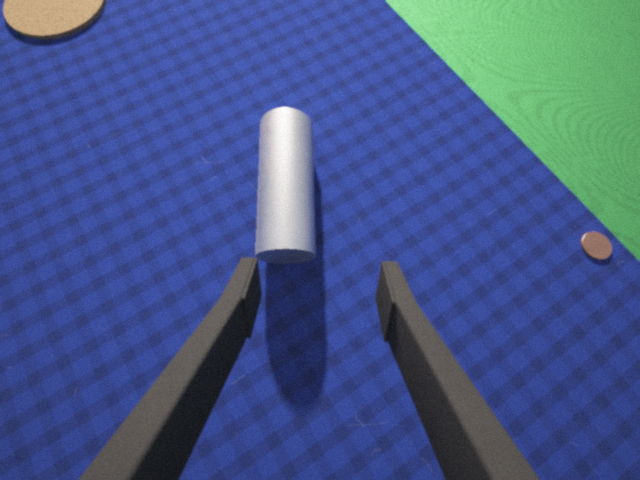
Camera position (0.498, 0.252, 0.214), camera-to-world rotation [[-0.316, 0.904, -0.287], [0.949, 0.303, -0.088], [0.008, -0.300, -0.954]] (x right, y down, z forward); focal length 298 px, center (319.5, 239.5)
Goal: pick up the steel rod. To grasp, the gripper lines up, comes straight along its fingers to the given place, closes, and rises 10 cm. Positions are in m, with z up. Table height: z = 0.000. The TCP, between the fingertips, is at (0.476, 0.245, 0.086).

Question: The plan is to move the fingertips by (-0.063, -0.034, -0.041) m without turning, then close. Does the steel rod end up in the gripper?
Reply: No

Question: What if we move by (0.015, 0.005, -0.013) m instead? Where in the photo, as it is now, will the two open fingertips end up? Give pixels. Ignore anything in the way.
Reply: (264, 316) and (375, 319)

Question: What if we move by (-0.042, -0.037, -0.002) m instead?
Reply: (222, 172) and (326, 175)

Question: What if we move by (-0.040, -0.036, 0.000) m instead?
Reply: (220, 175) and (326, 178)
